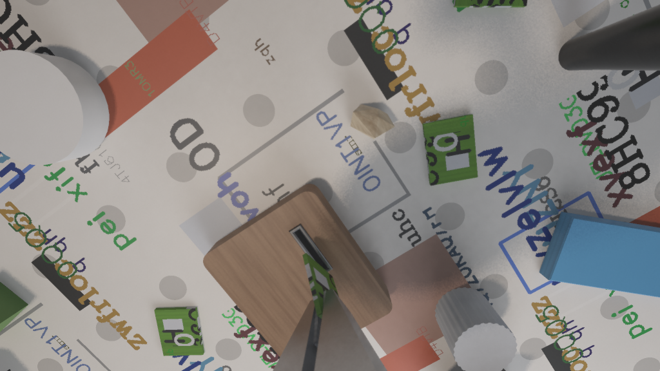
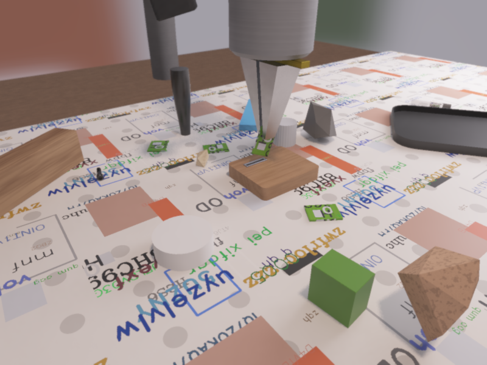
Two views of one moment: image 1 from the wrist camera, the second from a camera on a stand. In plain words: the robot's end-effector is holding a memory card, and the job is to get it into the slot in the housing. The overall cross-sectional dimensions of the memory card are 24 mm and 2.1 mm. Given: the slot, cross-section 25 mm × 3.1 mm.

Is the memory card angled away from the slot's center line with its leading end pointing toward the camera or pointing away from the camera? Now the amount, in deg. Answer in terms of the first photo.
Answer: 19.3° toward
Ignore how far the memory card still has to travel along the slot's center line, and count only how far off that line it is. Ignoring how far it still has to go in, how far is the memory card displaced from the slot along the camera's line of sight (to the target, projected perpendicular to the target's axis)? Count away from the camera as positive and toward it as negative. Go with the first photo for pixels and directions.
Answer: +4 mm
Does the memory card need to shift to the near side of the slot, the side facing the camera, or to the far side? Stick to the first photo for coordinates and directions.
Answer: near
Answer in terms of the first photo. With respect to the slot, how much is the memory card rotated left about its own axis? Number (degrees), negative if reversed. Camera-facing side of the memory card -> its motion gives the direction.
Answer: 0.5
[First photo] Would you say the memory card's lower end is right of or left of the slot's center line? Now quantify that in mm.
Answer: 4 mm right
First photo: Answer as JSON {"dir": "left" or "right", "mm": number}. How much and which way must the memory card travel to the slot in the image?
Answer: {"dir": "left", "mm": 4}
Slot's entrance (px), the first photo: (311, 250)
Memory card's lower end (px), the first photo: (318, 265)
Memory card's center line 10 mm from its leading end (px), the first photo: (322, 282)
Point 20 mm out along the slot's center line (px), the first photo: (307, 271)
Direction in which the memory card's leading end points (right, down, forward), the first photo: [-0.25, -0.57, 0.78]
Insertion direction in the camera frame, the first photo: [0.01, -0.25, 0.97]
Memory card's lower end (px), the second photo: (259, 155)
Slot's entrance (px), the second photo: (255, 161)
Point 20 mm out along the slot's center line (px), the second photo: (255, 145)
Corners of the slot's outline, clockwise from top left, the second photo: (245, 164), (263, 158), (264, 159), (247, 165)
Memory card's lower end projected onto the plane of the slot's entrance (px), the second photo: (259, 160)
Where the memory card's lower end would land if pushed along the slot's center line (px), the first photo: (318, 259)
